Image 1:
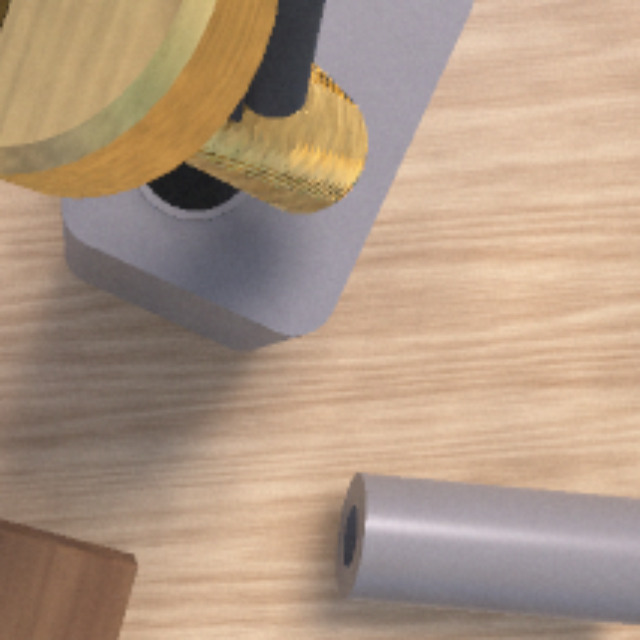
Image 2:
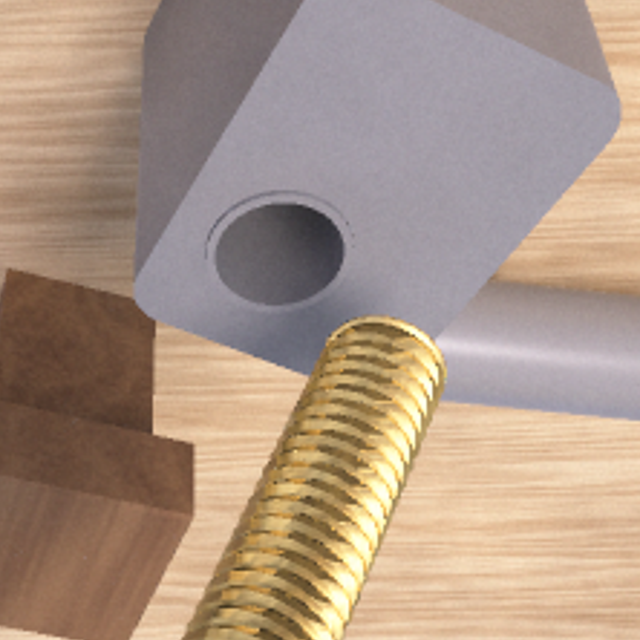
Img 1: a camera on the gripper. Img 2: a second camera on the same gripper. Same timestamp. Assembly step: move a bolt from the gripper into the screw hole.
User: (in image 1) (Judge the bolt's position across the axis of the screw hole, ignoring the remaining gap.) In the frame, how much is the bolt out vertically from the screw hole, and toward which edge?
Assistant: 3.9 mm, toward the bottom edge
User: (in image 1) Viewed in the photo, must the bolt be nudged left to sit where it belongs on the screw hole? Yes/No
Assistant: Yes
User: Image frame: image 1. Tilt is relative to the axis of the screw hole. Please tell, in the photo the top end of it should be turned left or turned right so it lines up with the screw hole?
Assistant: right
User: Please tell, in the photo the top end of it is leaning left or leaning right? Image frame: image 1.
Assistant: left
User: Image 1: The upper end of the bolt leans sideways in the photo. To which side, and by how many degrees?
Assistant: Left, 21°
